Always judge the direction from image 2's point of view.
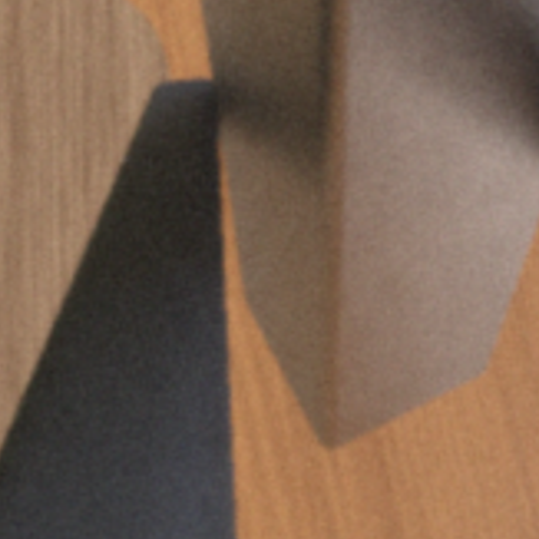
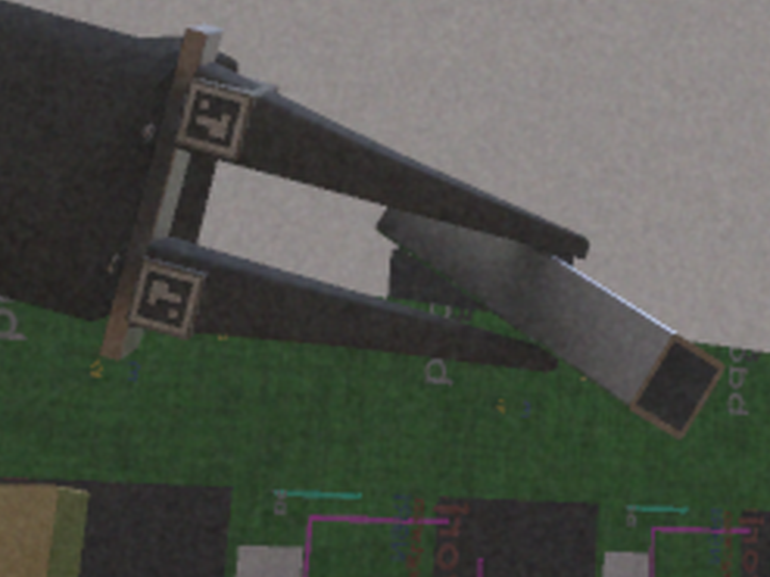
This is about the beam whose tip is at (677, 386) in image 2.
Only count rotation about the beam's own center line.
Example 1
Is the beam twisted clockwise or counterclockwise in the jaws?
clockwise
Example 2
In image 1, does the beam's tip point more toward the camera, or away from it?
away
